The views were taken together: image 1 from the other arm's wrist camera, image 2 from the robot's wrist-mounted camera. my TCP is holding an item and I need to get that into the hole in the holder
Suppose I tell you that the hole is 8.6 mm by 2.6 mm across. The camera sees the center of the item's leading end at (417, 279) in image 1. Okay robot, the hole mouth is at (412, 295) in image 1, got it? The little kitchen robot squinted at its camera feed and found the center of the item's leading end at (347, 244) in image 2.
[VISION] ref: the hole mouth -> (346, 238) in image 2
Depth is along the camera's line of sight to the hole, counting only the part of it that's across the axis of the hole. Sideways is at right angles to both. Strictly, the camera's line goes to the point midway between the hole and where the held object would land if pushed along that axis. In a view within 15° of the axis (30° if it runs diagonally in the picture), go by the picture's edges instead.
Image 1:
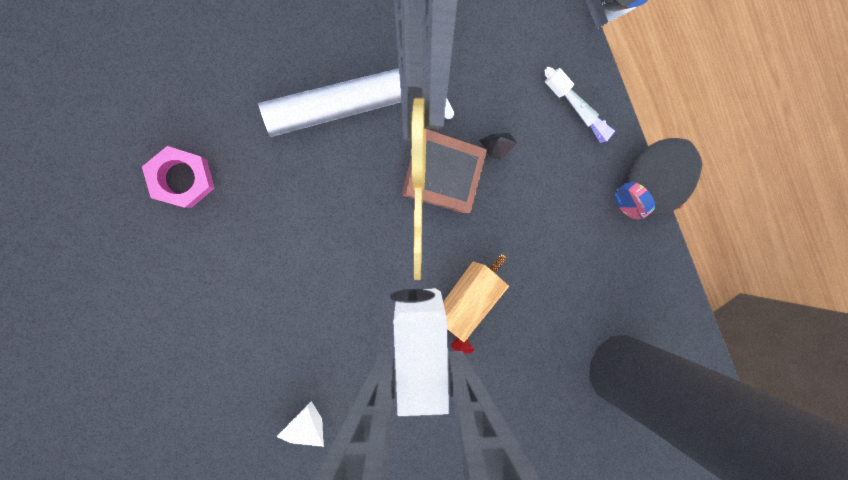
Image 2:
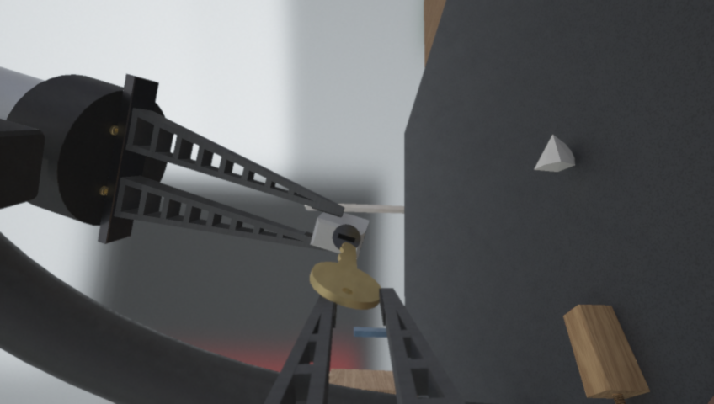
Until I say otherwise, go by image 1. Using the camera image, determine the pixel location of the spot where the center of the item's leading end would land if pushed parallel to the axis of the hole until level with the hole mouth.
(417, 293)

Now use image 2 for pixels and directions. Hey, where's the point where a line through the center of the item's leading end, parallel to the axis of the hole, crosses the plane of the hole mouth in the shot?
(348, 242)

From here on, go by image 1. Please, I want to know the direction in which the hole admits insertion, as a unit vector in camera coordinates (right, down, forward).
[0.03, 0.98, 0.18]

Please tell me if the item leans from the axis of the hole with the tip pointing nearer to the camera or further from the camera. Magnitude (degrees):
8° nearer

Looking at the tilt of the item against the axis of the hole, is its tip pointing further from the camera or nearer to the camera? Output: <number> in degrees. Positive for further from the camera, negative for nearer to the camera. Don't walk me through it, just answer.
-8

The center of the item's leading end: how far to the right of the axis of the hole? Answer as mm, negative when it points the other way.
1.6

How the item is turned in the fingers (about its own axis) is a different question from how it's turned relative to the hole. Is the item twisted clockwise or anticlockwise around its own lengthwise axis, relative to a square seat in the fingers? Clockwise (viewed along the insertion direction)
clockwise

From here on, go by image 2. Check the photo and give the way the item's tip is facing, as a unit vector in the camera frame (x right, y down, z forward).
[-0.02, -0.23, 0.97]

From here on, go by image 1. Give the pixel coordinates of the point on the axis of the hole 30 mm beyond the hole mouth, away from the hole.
(409, 197)

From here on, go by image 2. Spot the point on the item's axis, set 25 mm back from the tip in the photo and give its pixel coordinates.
(346, 266)

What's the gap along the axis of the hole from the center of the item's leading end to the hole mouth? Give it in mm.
4.7 mm

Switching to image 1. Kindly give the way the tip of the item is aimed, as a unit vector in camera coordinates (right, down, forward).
[-0.02, 1.00, 0.04]

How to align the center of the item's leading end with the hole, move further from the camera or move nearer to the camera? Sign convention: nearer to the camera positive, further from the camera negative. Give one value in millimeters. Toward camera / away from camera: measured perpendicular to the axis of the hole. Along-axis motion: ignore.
1.5

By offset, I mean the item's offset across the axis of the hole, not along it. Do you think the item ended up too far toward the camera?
No

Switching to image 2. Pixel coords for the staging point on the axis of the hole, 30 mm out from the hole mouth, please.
(336, 256)

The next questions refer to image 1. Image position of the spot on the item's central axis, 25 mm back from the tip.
(418, 197)

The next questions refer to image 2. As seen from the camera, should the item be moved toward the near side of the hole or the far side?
near
